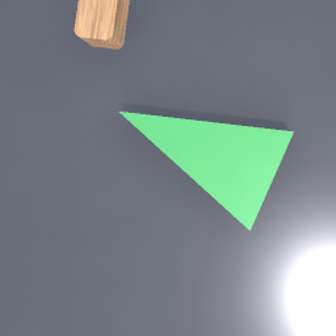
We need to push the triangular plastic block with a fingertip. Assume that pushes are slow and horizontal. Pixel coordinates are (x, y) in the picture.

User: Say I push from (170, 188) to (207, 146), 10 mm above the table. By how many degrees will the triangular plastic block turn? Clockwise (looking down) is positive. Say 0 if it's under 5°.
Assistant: 30
